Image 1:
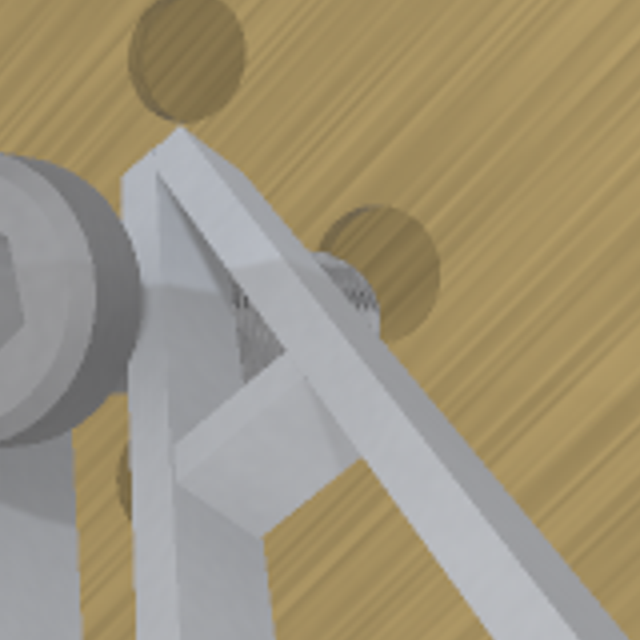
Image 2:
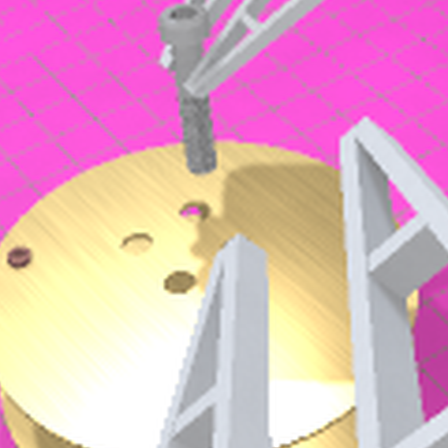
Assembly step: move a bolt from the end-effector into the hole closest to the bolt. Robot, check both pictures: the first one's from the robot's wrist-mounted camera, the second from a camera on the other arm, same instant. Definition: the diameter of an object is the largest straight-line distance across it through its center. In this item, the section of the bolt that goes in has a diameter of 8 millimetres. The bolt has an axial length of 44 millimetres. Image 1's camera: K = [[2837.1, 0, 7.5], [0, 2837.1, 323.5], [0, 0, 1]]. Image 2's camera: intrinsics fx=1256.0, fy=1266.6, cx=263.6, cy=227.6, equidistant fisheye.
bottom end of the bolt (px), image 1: (315, 324)
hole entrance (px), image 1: (376, 274)
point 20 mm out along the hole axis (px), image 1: (221, 272)
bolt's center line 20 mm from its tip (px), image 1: (176, 313)
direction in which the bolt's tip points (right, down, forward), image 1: [0.44, 0.02, 0.90]
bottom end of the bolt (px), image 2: (202, 167)
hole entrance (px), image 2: (195, 211)
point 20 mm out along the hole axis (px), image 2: (188, 152)
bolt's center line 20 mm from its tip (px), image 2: (193, 100)
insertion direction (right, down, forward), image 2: [0.05, 0.73, 0.68]
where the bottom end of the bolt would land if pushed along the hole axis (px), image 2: (206, 205)
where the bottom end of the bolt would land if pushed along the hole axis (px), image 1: (411, 322)
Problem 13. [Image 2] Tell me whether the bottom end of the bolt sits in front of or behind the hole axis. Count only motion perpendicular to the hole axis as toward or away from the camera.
behind
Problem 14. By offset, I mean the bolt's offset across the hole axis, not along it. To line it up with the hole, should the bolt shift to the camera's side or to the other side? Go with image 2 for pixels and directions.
the camera's side
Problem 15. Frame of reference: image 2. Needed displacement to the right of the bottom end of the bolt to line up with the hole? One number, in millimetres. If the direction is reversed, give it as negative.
-3.2
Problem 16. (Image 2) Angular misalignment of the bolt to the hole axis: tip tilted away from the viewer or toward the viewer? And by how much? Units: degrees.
6° toward
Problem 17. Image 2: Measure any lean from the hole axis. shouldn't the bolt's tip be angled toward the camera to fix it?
no
